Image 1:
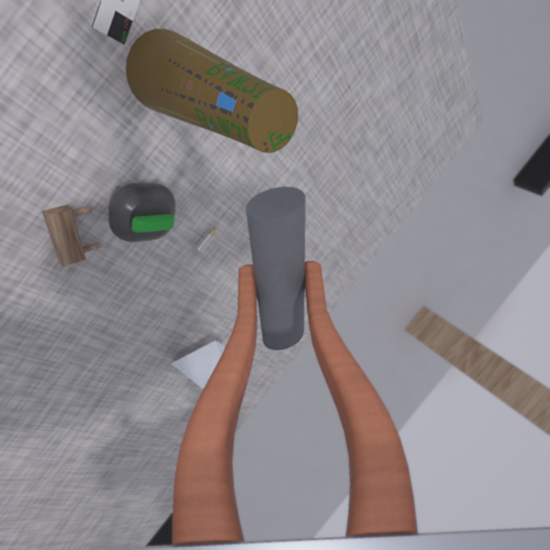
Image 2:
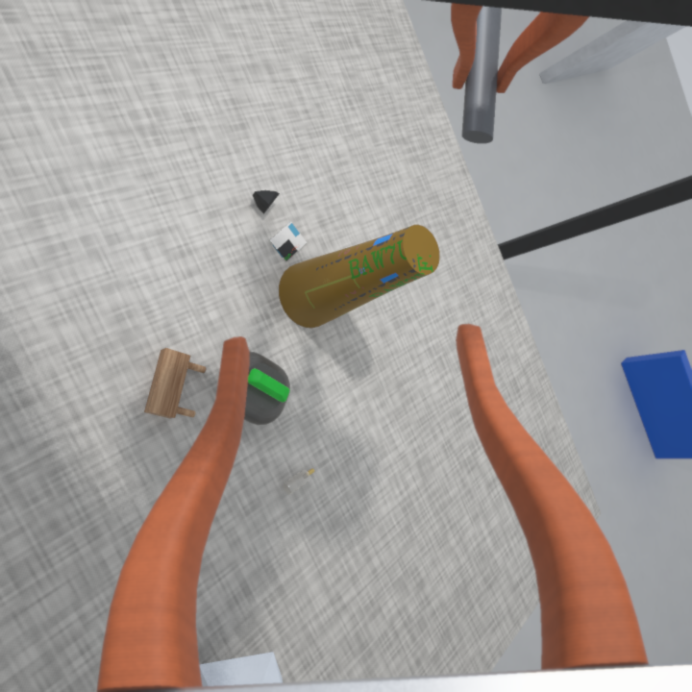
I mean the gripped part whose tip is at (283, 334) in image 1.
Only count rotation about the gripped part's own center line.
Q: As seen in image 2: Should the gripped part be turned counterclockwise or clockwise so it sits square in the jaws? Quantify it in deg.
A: counterclockwise, 26 degrees

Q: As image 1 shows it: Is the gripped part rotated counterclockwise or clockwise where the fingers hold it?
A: counterclockwise

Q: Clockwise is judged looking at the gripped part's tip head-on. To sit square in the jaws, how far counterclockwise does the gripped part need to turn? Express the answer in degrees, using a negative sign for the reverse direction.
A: 26

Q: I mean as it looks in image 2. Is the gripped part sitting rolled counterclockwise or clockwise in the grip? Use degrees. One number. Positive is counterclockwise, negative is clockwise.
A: -26
